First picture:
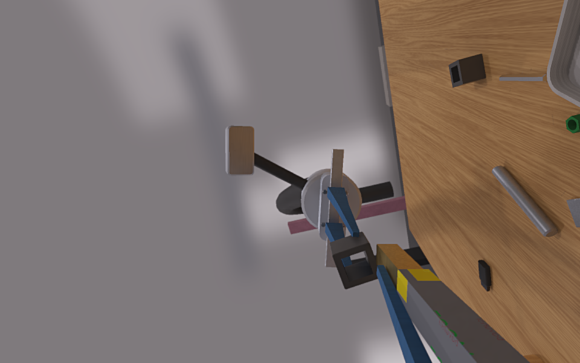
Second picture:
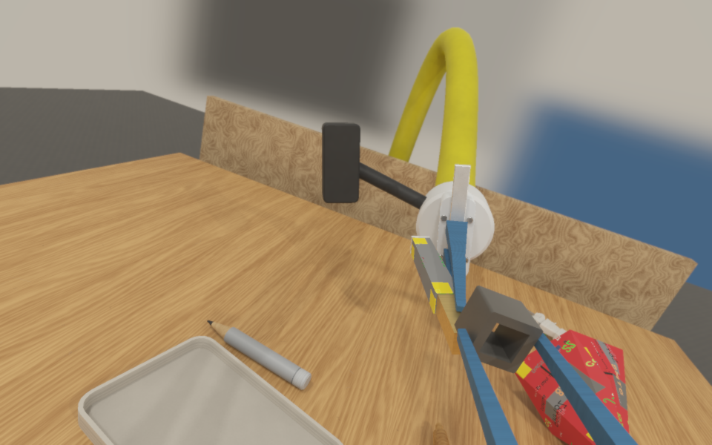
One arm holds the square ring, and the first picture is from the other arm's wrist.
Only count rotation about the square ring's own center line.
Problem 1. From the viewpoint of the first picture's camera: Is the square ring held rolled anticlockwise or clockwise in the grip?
Anticlockwise

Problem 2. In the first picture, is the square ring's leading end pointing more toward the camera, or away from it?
Toward

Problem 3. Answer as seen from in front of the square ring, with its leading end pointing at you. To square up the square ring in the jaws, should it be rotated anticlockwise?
No

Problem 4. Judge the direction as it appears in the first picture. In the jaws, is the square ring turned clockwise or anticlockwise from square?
Anticlockwise
